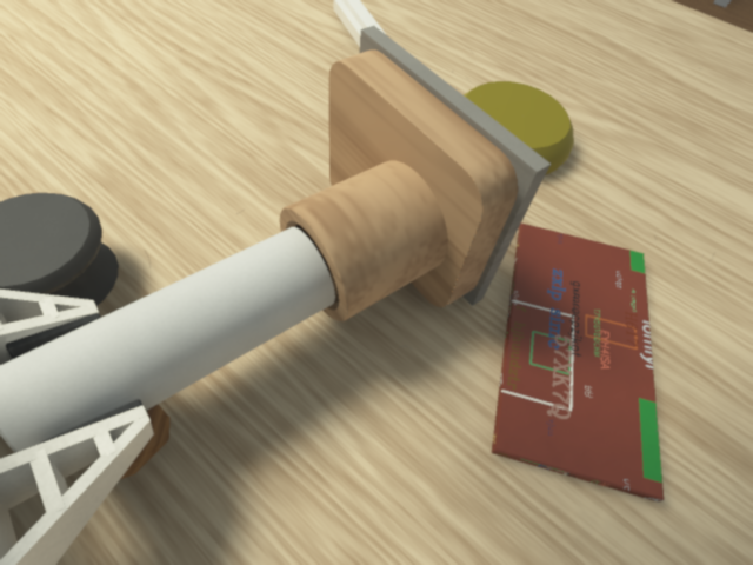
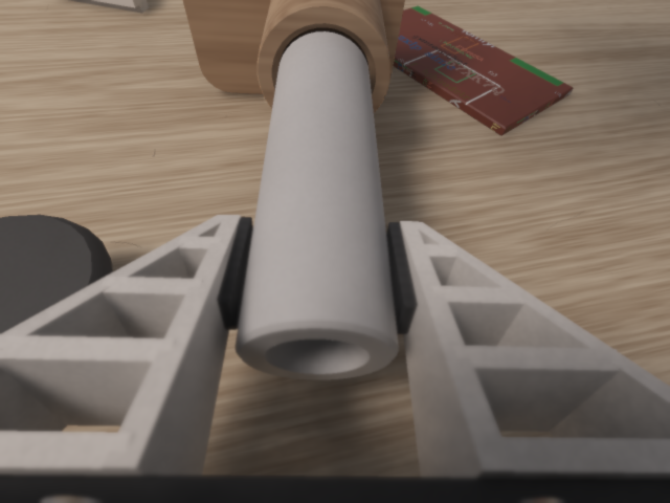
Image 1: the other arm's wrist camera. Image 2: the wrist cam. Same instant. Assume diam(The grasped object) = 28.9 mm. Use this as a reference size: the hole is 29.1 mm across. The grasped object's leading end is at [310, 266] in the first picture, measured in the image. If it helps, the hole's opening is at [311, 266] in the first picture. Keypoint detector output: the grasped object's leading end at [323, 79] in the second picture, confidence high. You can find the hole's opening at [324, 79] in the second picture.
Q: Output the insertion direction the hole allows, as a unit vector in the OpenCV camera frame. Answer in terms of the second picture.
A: [0.00, -0.82, 0.57]
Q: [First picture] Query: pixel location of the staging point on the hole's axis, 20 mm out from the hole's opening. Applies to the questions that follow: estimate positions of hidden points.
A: [257, 294]
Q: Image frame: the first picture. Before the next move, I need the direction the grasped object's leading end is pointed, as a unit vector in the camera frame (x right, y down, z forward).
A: [0.80, -0.46, 0.38]
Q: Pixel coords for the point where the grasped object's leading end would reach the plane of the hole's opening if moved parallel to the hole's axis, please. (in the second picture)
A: [323, 79]
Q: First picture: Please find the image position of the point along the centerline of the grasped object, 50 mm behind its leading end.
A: [165, 342]
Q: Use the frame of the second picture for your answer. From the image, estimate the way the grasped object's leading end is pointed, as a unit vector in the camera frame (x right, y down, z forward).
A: [0.00, -0.82, 0.57]
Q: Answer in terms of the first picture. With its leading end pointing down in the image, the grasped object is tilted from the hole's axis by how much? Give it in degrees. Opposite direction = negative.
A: 0
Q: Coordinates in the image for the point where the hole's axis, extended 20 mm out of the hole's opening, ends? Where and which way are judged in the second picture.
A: [322, 117]
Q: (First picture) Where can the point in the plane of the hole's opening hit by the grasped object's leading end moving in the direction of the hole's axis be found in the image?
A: [311, 266]
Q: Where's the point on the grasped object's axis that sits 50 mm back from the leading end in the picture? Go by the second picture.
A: [321, 194]
